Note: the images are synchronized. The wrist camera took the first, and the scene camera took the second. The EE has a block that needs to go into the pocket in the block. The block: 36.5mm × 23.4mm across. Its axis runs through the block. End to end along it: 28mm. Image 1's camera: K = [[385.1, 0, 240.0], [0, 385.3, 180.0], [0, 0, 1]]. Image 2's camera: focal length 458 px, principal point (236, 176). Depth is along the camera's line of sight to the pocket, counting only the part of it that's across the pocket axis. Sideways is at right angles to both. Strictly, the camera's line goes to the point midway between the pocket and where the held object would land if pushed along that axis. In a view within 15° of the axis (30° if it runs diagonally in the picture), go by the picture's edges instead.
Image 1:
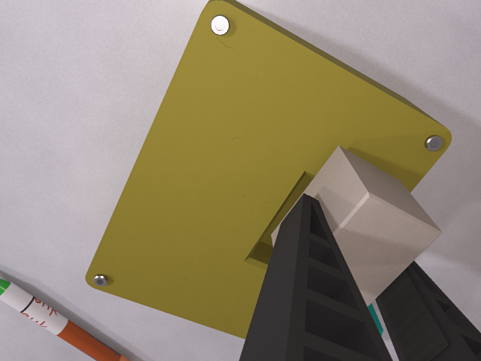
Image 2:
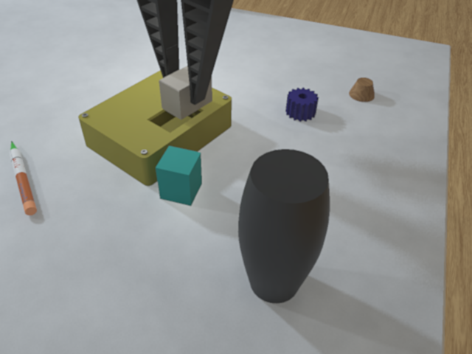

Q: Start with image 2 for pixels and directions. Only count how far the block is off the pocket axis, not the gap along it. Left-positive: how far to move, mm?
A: 10.4 mm

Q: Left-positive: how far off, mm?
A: -10.4 mm
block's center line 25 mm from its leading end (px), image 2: (185, 79)
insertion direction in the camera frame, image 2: [-0.02, 0.72, 0.70]
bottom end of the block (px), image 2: (187, 105)
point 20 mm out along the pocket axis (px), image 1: (318, 274)
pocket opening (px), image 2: (175, 114)
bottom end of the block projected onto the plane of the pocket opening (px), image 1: (330, 203)
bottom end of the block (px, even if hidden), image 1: (332, 207)
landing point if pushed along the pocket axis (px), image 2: (187, 107)
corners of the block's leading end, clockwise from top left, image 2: (163, 108), (193, 91), (211, 101), (181, 119)
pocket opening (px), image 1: (306, 233)
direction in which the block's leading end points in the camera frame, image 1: [-0.03, -0.48, 0.88]
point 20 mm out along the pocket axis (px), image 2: (173, 94)
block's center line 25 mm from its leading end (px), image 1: (355, 258)
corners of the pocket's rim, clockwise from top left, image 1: (306, 176), (368, 205), (307, 282), (249, 260)

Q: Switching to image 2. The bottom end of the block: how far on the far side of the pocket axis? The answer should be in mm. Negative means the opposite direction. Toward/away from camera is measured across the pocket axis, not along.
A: 9.3

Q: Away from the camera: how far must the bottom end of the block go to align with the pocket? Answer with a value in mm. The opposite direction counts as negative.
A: -9.3

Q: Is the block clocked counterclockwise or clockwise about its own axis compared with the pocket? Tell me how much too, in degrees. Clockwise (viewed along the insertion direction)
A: clockwise, 3°

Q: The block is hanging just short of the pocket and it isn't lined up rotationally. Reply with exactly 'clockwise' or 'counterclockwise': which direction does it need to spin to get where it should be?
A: counterclockwise

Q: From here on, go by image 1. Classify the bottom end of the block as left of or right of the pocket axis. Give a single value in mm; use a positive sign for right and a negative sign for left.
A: 10.9
